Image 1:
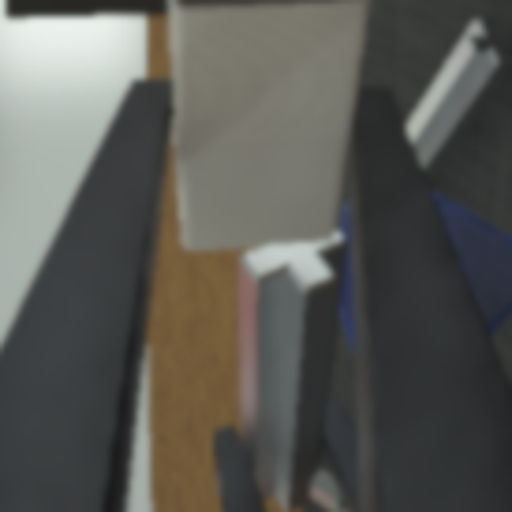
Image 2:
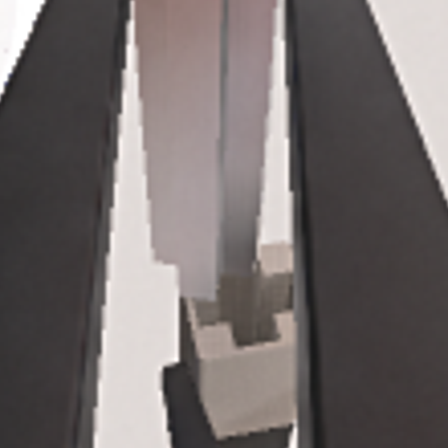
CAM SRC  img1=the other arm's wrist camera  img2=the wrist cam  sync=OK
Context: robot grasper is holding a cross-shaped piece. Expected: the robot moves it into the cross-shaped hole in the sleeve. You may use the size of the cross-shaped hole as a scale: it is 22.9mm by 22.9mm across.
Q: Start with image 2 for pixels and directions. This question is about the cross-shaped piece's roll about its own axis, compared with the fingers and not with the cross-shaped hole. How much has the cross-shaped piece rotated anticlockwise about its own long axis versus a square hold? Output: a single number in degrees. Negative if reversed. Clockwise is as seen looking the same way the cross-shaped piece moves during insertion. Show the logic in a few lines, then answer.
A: Across its leading end, its midline runs from [161, 249] to [252, 263]
Square in the fingers, that would run from [160, 255] to [252, 257]
So it's rolled about 9° clockwise
=> -9

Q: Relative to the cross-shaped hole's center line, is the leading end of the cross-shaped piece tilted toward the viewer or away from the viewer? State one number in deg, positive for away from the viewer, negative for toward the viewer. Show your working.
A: If it were straight, the cross-shaped piece would be seen about 30° from end-on
It's seen about 28° from end-on
Its tail end leans 30 - 28 = 2° toward the viewer, so its leading end points away from the viewer
=> 2

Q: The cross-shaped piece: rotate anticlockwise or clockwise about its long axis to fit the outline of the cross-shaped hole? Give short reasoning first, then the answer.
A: Across its leading end, its midline runs from [161, 249] to [252, 263]
Matched to the cross-shaped hole, that would run from [161, 264] to [251, 248]
So it's rolled about 22° clockwise
=> Anticlockwise

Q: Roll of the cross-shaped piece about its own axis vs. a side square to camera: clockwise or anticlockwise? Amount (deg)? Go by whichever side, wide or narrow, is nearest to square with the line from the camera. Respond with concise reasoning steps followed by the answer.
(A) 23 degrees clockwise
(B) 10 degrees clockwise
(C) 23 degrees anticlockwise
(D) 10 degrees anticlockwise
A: Across its leading end, its midline runs from [161, 249] to [252, 263]
Square to the camera, that would run from [160, 256] to [252, 256]
So it's rolled about 10° clockwise
=> B

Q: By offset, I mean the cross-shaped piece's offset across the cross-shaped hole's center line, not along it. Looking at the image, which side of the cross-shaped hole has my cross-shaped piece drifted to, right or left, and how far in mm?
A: Left, 8.8 mm

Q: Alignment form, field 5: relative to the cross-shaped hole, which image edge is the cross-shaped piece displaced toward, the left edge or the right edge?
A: Left edge
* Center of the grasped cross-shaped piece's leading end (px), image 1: [294, 247]
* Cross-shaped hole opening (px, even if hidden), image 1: [251, 187]
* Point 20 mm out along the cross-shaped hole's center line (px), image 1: [248, 253]
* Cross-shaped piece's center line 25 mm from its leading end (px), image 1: [290, 319]
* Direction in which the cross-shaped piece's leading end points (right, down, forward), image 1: [0.01, -0.78, -0.62]
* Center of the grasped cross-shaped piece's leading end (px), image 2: [206, 256]
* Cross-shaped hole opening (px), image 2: [246, 298]
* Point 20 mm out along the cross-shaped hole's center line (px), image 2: [251, 253]
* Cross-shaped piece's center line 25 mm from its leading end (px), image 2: [206, 194]
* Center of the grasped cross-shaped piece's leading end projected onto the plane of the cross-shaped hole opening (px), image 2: [204, 302]
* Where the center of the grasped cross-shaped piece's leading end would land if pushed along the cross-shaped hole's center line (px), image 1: [301, 179]
